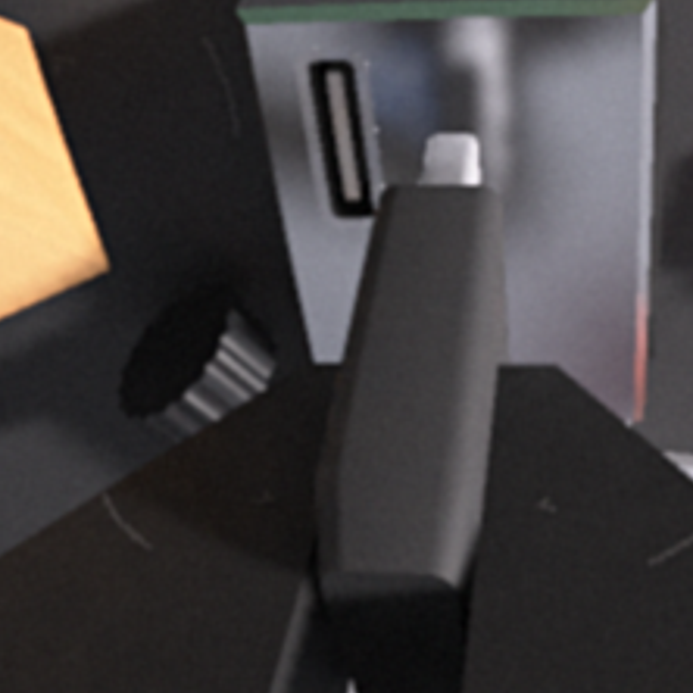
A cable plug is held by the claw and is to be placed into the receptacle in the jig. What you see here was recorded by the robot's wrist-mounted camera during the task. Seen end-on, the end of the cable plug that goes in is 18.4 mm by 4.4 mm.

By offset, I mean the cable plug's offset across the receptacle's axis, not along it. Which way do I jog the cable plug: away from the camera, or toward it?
toward
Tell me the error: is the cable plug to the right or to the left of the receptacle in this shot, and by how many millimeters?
To the right, 12 millimeters
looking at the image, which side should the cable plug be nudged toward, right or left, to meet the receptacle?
left
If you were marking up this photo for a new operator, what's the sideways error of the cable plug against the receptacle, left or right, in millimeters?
Right, 12 mm
